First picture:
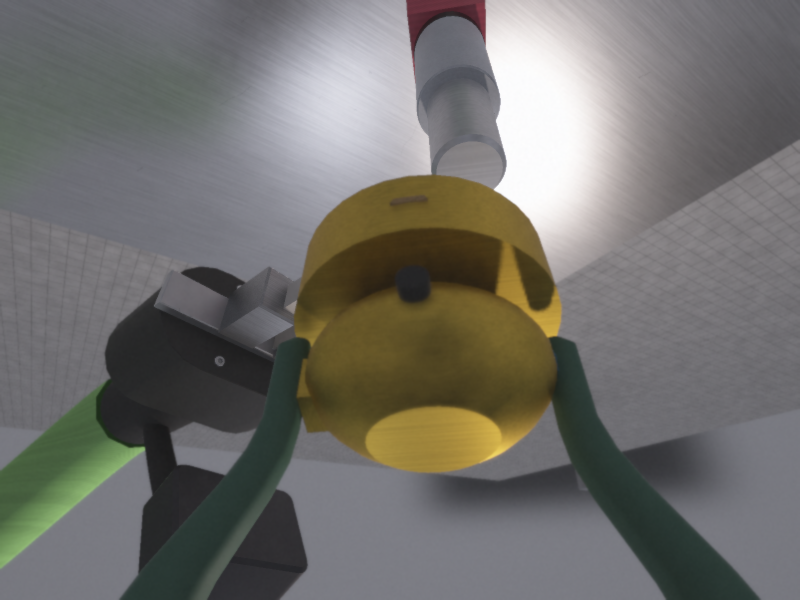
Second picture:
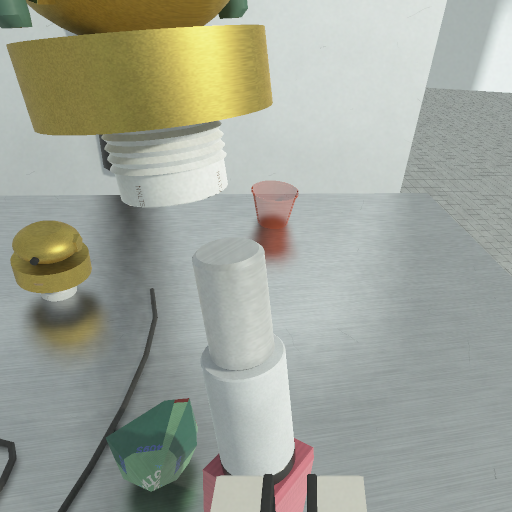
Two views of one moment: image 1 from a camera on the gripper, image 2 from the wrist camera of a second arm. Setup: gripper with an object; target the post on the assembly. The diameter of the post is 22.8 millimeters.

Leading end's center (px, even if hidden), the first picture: (420, 228)
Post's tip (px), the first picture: (469, 171)
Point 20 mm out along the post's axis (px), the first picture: (476, 212)
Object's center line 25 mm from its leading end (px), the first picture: (424, 293)
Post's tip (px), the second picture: (227, 250)
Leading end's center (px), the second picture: (176, 190)
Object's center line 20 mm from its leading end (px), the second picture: (159, 112)
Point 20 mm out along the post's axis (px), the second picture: (218, 189)
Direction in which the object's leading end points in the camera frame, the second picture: [0.08, 0.89, 0.44]
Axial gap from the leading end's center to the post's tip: 24.2 mm
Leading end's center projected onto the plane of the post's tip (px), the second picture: (191, 270)
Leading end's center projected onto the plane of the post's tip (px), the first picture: (418, 177)
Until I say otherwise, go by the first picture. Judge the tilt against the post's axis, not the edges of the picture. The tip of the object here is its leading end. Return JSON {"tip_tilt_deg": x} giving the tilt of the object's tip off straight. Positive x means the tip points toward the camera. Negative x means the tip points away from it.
{"tip_tilt_deg": -2.2}
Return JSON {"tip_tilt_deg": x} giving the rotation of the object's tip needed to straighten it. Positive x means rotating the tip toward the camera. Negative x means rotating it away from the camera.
{"tip_tilt_deg": 2.2}
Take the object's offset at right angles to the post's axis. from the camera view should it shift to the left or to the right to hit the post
to the right
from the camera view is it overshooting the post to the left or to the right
to the left
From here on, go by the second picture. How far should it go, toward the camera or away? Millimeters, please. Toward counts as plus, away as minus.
-10.1 mm
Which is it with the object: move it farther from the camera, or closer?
Move it farther from the camera, 10.1 mm.
